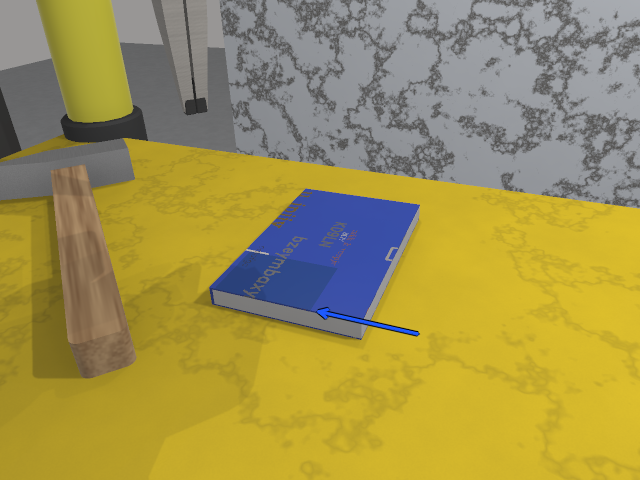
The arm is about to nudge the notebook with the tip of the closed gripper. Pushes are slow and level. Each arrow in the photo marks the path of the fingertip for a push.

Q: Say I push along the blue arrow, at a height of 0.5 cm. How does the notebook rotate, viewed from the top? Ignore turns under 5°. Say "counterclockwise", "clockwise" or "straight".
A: clockwise
